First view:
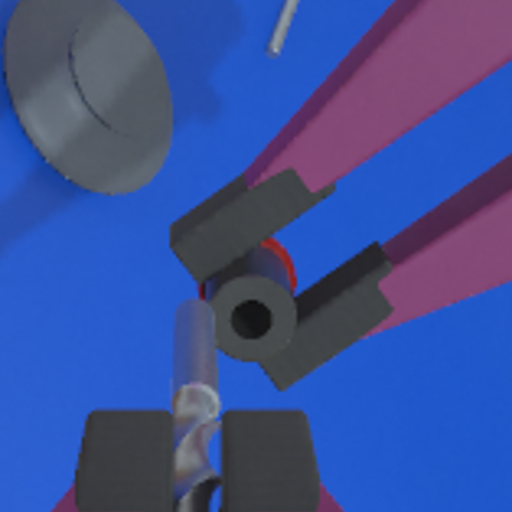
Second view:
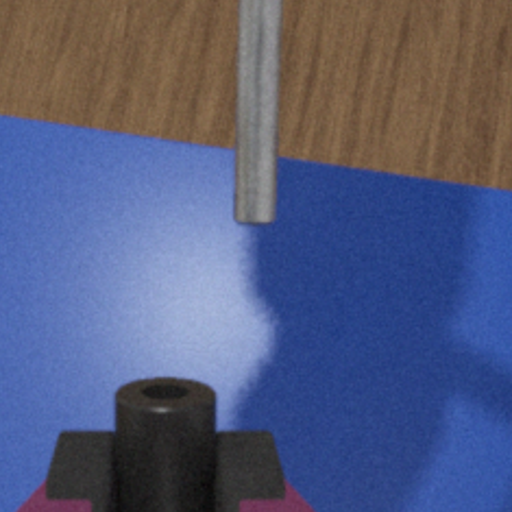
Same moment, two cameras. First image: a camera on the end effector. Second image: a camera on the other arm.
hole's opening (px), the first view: (251, 320)
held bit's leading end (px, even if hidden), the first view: (194, 316)
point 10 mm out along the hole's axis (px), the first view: (253, 338)
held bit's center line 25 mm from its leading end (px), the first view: (195, 371)
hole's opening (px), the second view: (165, 391)
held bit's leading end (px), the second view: (254, 223)
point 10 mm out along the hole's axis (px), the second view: (165, 330)
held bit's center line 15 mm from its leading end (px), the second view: (257, 119)
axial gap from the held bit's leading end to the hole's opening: 26 mm
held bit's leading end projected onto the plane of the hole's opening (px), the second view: (249, 386)
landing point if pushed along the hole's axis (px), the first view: (194, 270)

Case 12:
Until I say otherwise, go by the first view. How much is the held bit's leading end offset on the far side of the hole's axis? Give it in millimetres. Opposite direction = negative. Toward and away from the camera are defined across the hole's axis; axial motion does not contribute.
-10
